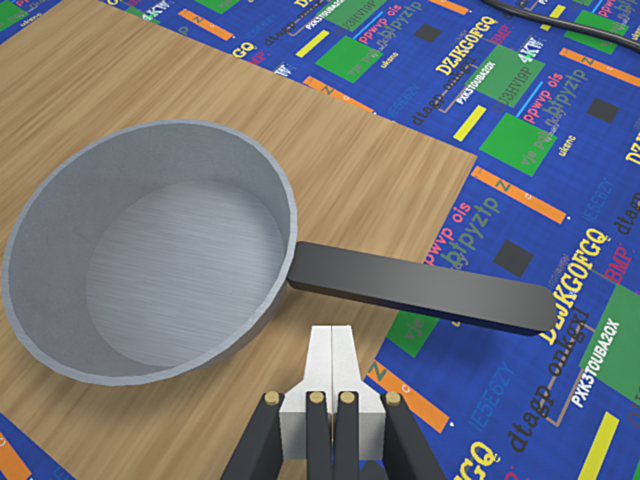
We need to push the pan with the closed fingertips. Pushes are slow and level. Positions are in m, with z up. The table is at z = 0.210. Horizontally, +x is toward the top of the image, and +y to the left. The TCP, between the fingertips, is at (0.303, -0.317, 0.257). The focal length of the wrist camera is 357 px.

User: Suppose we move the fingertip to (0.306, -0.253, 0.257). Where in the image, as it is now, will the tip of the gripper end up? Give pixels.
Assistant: (192, 340)

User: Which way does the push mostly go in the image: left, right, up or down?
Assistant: left

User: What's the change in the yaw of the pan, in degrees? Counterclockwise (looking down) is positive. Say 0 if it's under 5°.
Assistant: -17
